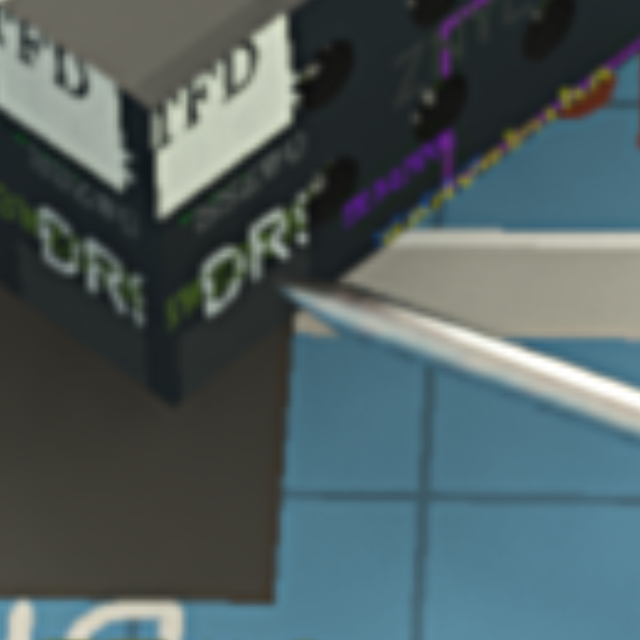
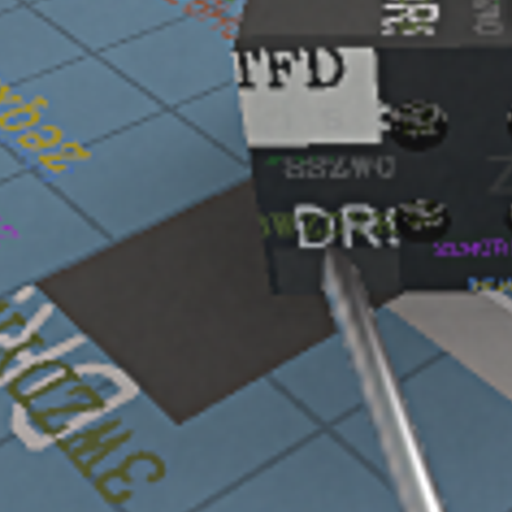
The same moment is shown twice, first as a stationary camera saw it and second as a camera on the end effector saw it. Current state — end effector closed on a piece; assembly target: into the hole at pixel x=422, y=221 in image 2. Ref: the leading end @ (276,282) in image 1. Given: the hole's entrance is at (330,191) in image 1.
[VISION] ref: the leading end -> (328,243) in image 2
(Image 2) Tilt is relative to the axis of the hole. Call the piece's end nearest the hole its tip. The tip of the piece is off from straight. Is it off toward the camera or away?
away
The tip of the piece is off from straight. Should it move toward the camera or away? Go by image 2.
toward
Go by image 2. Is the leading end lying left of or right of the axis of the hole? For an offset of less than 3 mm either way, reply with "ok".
left
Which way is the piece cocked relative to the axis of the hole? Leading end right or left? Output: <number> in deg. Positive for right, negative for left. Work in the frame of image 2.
-16
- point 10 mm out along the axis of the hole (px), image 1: (425,255)
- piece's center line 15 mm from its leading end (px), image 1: (452,348)
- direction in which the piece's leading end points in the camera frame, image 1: [-0.88, -0.35, 0.32]
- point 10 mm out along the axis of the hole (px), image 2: (421,281)
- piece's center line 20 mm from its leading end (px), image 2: (372,369)
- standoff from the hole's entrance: 3.9 mm
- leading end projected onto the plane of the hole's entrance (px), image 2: (331,220)
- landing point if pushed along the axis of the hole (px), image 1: (239,256)
